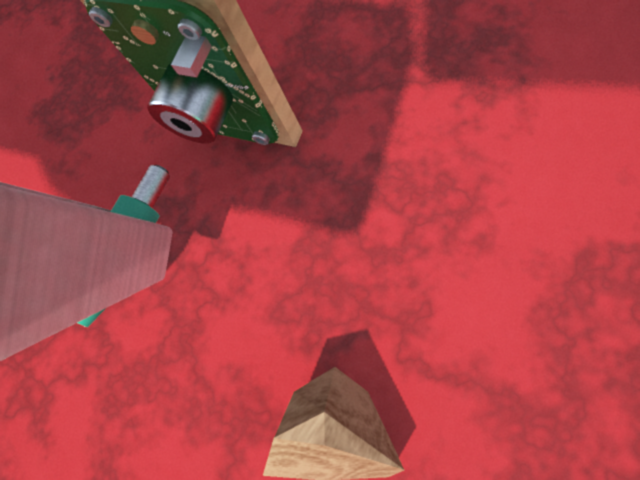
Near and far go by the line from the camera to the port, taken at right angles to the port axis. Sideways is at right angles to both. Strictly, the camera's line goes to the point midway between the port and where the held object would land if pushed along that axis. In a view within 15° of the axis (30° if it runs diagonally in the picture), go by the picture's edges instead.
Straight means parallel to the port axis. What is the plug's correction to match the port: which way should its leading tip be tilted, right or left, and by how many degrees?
Left, 4 degrees

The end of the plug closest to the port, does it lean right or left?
It leans right.

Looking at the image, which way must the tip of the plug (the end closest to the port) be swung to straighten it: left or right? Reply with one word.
left
